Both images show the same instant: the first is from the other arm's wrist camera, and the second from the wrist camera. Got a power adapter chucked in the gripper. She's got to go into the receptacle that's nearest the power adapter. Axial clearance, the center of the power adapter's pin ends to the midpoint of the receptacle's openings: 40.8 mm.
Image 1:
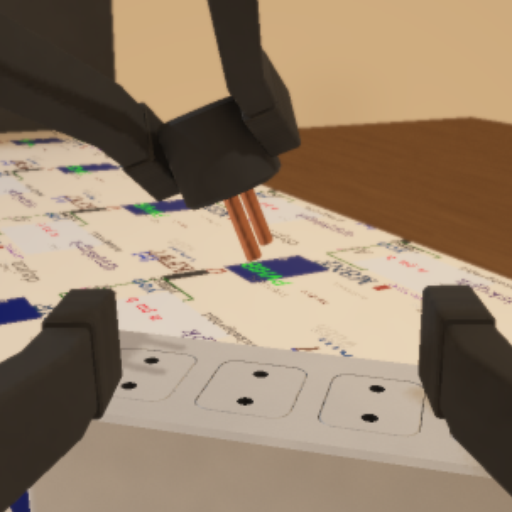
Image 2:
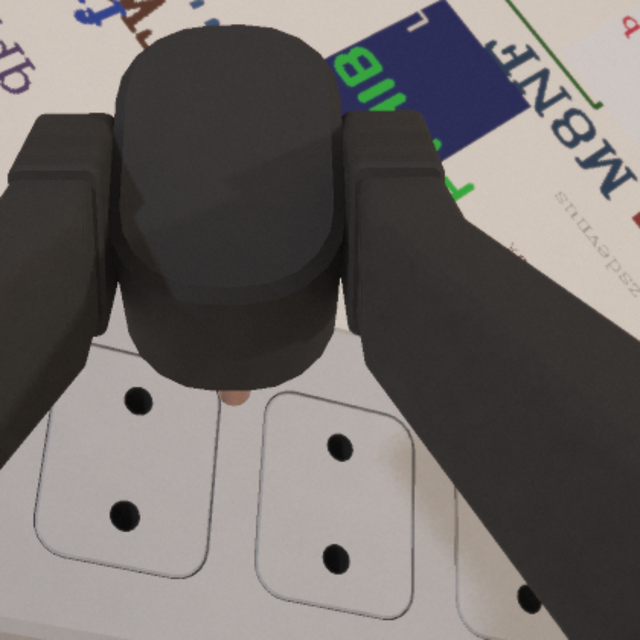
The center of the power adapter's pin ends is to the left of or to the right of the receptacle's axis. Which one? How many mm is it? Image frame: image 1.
Right, 1.5 mm

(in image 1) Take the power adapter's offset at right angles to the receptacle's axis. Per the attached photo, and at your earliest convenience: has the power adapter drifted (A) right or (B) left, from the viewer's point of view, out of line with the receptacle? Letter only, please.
A

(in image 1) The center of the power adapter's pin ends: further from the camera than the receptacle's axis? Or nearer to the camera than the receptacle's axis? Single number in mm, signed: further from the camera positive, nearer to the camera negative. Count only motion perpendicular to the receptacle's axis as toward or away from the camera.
5.3

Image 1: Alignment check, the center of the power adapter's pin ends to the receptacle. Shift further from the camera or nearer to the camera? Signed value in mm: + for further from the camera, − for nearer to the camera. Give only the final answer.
-5.3

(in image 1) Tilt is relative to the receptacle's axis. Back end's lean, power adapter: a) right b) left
b

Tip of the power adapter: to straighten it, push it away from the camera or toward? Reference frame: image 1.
Away

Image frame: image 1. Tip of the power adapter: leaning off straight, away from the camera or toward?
Toward

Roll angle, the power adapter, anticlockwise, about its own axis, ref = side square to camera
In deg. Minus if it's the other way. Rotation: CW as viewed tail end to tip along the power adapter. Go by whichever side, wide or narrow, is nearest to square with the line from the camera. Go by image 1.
-15

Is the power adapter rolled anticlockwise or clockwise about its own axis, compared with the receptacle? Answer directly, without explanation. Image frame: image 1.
Anticlockwise
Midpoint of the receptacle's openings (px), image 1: (253, 387)
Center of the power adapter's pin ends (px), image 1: (261, 251)
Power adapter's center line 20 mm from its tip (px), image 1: (235, 185)
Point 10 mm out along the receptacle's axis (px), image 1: (253, 356)
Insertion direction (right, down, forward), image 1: [-0.02, 0.92, 0.39]
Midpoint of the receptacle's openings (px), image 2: (131, 457)
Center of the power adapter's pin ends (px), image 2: (234, 327)
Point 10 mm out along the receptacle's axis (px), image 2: (153, 437)
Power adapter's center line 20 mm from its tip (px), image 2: (231, 252)
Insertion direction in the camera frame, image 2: [-0.36, 0.46, 0.81]
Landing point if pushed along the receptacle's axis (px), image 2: (137, 424)
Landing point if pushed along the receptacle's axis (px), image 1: (258, 379)

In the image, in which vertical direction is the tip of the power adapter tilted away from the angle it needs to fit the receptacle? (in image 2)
Down

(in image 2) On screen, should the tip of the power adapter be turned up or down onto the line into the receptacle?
up

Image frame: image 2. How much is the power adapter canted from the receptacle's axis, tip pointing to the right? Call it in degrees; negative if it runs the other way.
23
